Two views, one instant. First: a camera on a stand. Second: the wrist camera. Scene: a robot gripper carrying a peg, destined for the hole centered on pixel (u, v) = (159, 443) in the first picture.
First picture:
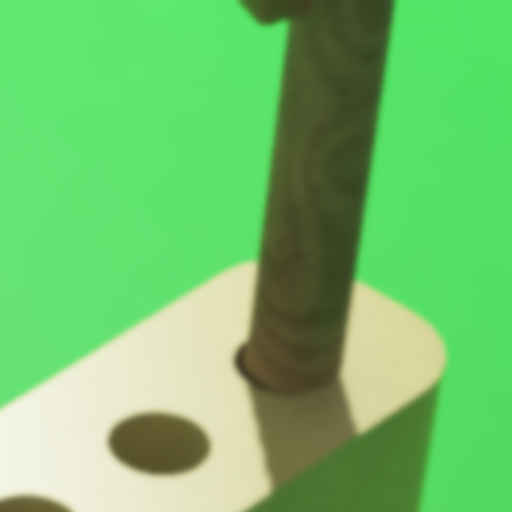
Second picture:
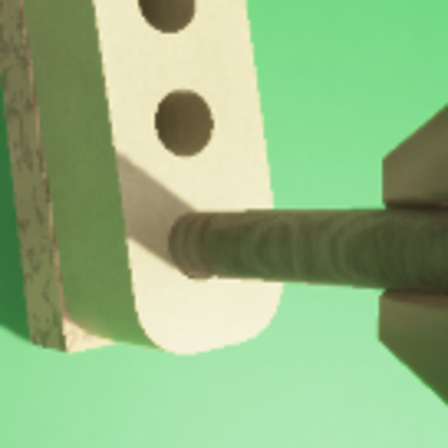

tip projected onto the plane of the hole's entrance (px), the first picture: (292, 373)
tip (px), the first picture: (293, 362)
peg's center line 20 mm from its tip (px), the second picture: (289, 246)
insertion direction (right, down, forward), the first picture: [0.05, 0.73, 0.68]
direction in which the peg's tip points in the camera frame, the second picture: [-0.39, -0.01, 0.92]
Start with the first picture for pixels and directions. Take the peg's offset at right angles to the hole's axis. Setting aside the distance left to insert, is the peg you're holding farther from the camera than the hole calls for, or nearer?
Farther
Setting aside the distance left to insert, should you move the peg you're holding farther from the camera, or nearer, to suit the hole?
Nearer
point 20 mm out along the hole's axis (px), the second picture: (275, 110)
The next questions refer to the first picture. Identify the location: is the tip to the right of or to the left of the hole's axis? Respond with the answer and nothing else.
right
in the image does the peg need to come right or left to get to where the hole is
left
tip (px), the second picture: (195, 243)
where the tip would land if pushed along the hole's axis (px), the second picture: (190, 243)
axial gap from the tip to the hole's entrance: 1.2 mm
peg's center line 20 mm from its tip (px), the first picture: (320, 167)
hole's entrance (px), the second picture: (184, 122)
